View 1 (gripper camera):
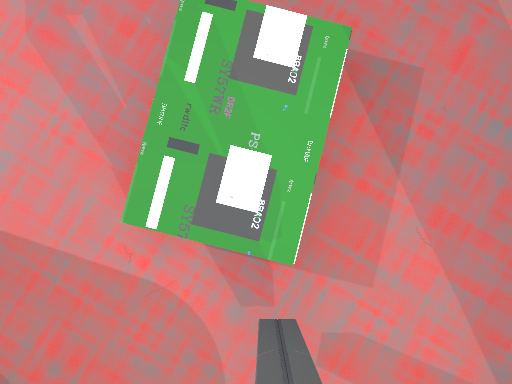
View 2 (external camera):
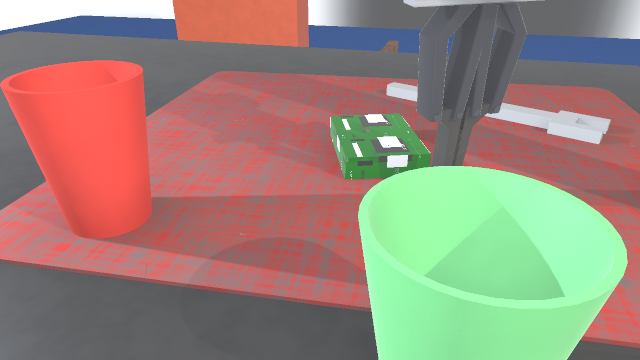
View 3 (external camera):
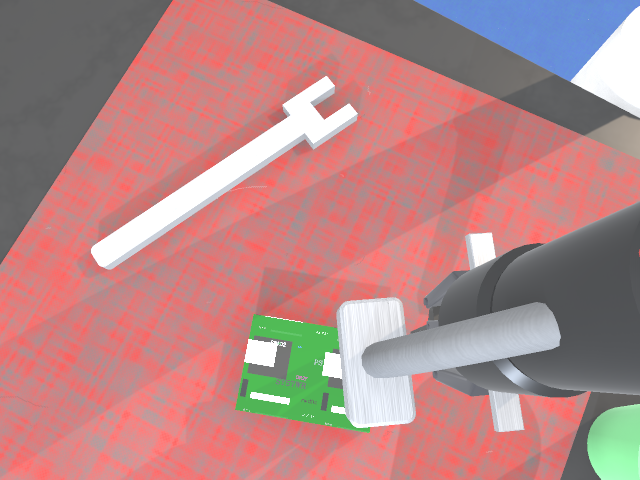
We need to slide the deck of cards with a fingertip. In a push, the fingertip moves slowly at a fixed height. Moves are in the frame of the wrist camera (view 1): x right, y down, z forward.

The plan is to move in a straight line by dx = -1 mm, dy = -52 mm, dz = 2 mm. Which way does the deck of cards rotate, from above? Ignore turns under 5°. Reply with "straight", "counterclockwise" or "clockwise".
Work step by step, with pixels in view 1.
The push goes from [277, 337] to [275, 196].
In view 1, it goes mostly up.
The center of mass is at [239, 128].
The push's line passes right of the center of mass.
Pushing up, right of the center of mass, turns it counterclockwise.
Answer: counterclockwise
